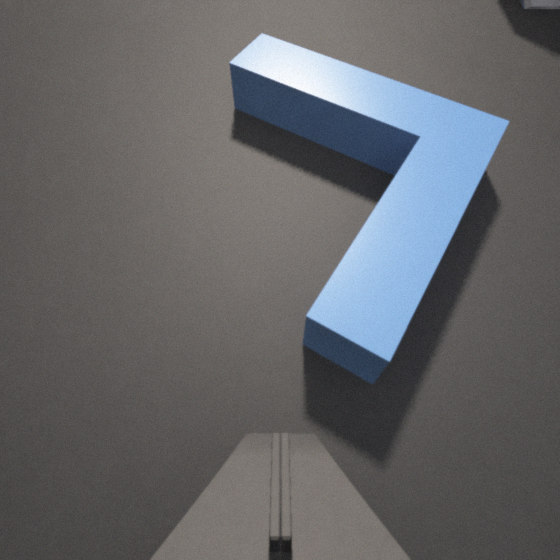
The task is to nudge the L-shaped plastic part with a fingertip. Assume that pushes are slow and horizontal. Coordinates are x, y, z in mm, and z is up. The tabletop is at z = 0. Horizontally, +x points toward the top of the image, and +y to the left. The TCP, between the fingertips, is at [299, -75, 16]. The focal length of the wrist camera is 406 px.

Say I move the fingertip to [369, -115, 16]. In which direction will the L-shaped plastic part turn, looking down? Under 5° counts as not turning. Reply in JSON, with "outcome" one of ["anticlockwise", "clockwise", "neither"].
{"outcome": "anticlockwise"}
